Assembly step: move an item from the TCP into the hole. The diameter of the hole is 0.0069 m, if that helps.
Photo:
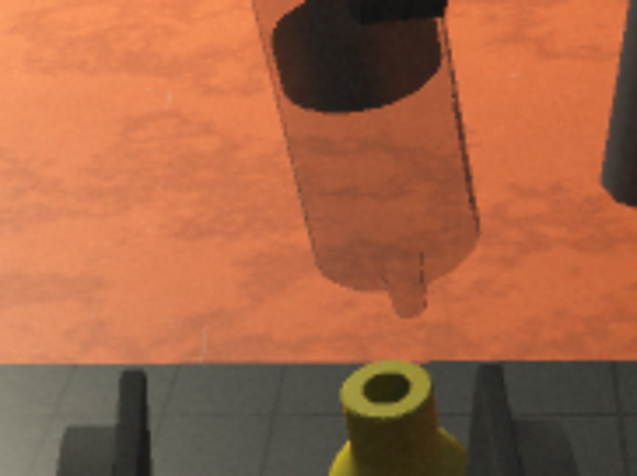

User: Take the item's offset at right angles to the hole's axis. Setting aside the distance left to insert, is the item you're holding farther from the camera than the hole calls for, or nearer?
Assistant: Farther

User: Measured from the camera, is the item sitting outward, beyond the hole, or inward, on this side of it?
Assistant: Outward

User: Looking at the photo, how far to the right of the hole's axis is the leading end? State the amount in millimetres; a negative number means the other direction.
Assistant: 5

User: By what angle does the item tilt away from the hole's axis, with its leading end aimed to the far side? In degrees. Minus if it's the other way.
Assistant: 0.5

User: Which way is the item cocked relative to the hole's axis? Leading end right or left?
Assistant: Right

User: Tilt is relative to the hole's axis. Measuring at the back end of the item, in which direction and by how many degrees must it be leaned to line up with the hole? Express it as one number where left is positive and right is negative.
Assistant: -2.9°

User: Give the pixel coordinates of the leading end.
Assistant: (410, 308)

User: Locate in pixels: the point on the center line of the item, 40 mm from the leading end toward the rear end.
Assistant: (357, 49)

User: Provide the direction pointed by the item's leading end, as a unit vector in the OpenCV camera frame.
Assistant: [0.20, 0.77, 0.60]

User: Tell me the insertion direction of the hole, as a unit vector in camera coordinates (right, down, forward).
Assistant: [0.16, 0.78, 0.60]

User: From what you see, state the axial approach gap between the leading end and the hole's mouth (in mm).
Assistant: 12 mm

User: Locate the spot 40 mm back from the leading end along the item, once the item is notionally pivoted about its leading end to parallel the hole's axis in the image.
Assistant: (373, 45)

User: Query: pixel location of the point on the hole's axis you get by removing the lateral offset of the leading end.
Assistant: (376, 321)

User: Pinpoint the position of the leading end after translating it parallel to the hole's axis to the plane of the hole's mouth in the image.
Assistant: (419, 375)

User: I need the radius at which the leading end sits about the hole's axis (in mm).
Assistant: 5 mm
